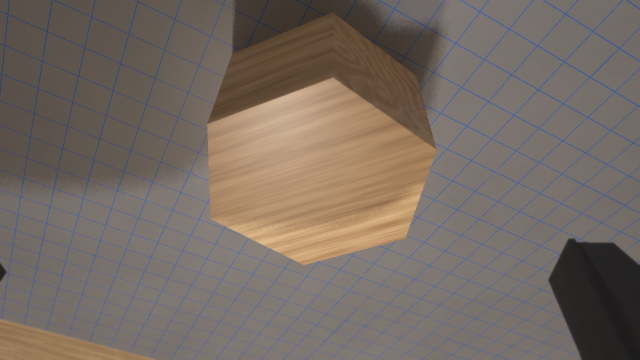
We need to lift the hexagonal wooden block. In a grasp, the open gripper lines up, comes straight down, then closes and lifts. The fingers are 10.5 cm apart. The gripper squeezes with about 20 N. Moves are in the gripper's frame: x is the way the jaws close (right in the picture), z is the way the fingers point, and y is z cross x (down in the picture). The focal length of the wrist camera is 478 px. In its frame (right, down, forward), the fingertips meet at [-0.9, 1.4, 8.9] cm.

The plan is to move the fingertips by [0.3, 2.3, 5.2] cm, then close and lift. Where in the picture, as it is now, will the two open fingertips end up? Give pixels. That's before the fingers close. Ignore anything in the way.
[129, 171] and [478, 174]

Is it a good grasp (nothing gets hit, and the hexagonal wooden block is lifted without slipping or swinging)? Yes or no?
Yes
